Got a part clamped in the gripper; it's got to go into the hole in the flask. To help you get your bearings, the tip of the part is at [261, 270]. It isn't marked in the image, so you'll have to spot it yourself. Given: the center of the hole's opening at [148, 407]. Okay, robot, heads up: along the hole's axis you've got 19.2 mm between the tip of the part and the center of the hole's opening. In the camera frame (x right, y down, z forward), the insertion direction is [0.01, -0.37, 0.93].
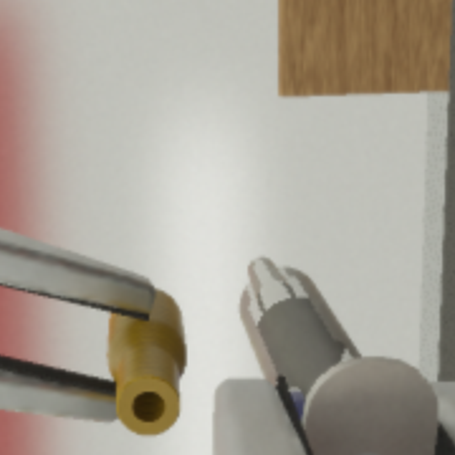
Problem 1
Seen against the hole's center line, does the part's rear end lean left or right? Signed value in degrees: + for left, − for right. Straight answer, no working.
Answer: -1.8
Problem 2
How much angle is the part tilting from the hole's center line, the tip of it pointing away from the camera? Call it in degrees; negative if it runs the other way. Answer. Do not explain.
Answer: -1.3
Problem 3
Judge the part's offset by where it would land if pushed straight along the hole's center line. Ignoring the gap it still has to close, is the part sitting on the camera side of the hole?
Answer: Yes
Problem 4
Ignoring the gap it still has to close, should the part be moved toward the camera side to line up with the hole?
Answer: No
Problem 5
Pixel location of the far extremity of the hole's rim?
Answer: [151, 422]
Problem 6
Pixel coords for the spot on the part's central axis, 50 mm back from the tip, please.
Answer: [320, 385]
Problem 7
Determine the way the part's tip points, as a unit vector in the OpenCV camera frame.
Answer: [-0.03, -0.39, 0.92]
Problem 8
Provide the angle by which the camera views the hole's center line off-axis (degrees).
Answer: 21.5°
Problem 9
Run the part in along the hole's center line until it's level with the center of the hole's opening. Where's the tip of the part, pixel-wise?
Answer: [249, 242]
